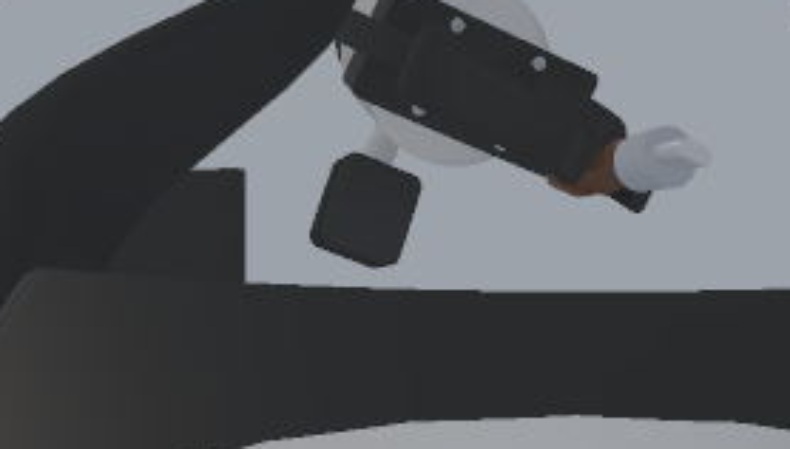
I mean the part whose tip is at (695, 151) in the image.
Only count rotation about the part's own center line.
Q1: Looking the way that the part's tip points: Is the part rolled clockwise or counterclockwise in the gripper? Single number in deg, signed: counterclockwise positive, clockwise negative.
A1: 0
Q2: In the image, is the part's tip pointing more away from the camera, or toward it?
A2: Toward
